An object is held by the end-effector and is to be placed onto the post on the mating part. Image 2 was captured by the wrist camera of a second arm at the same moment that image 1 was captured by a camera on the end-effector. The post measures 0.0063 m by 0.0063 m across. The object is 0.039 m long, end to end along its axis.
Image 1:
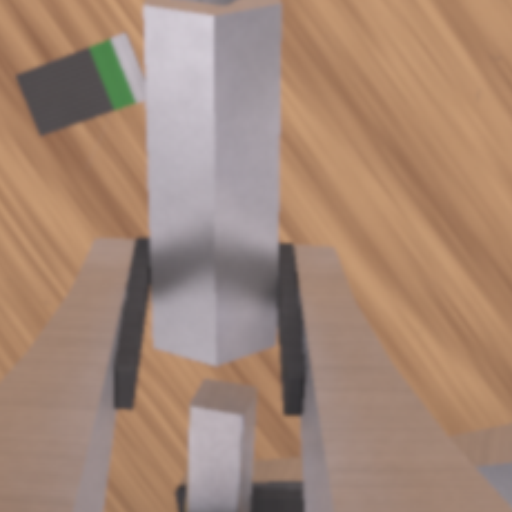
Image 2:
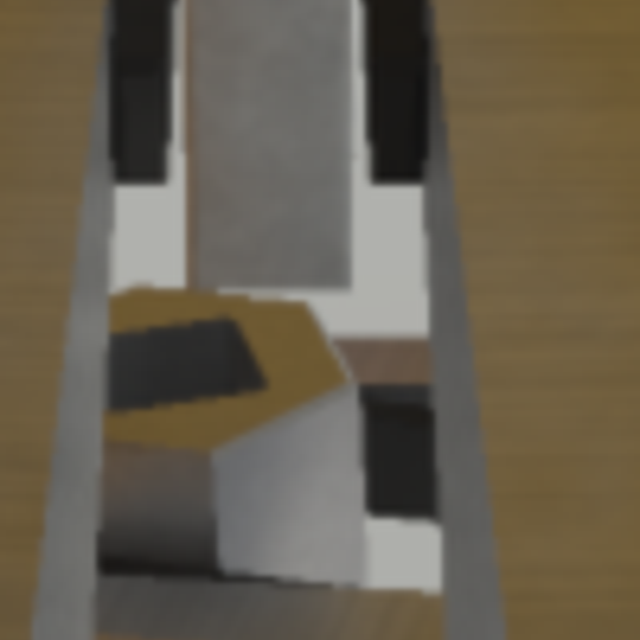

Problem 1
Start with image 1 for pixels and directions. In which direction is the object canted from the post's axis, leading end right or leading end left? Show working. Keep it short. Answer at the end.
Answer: Leading end at (214,330)
30 mm back along its center line: (212,81)
If it were straight, that would be at (224,77)
The difference has a component of 11.5 px left
At about 9.66 px/mm, that's 11.5 / 9.66 = 1.2 mm
Its back end leans asin(1.2 / 30) = 2° that way, so its leading end points right
Final answer: right
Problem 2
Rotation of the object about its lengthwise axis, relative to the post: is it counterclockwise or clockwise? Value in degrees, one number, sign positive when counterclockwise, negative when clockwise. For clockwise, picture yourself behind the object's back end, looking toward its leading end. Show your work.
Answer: Across its leading end, its midline runs from (158,315) to (272,346)
Matched to the post, that would run from (152,321) to (277,339)
So it's rolled about 13° clockwise
Final answer: -13
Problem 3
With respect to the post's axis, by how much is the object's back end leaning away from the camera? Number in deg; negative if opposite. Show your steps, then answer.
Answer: If it were straight, the object would be seen about 61° from end-on
It's seen about 59° from end-on
Its back end leans 61 - 59 = 2° towards the camera, so its leading end points away from the camera
Final answer: -2
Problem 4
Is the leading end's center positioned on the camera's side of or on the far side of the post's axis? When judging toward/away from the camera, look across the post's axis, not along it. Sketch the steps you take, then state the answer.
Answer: Image 1: leading end at (214,330), post at (223,396)
Image 2: leading end at (170,364), post at (268,257)
Let g be the gap along the axis, d the offset away from image 1's camera, and s the offset to the right in image 1
s ≈ -1.4 mm
In image 1 it looks 7.4 mm out along the axis: 0.85 g + 0.53 d = 7.4
In image 2 it looks -3.9 mm across the axis (right is positive): -0.97 d - 0.24 s = -3.9
Solving: g = 6.0 mm, d = 4.4 mm
Final answer: far side
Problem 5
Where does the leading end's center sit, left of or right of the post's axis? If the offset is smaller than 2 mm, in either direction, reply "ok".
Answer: ok
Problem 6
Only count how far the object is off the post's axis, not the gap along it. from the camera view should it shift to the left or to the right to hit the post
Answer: to the right
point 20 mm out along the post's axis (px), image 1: (231,235)
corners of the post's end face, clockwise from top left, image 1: (204,378), (258,387), (244,415), (188,406)
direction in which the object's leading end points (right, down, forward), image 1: [0.01, 0.96, 0.28]
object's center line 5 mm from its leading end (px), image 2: (178,469)
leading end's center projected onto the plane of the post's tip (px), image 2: (169,231)
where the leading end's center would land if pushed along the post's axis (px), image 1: (212,376)
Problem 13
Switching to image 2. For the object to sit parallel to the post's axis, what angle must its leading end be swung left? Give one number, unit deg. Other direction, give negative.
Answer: -3
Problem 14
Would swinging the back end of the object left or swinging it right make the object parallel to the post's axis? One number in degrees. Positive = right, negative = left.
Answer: -3
